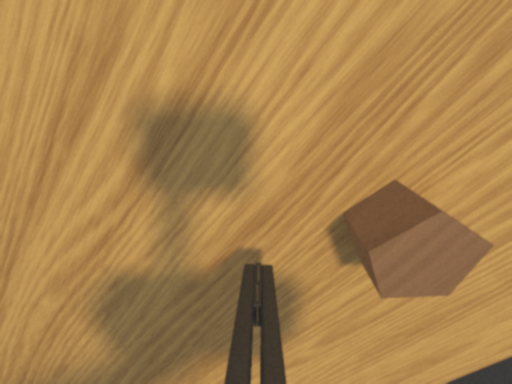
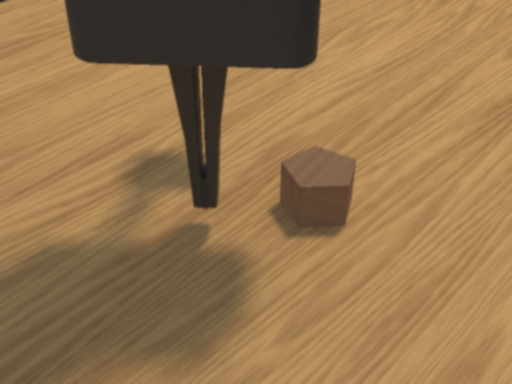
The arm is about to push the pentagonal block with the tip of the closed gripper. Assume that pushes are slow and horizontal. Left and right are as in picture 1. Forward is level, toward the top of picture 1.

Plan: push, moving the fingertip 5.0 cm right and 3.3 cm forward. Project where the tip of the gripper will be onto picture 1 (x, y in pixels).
[377, 217]

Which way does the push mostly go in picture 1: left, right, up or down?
right

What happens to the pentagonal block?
It slides, and turns clockwise by about 30° (seen from above).
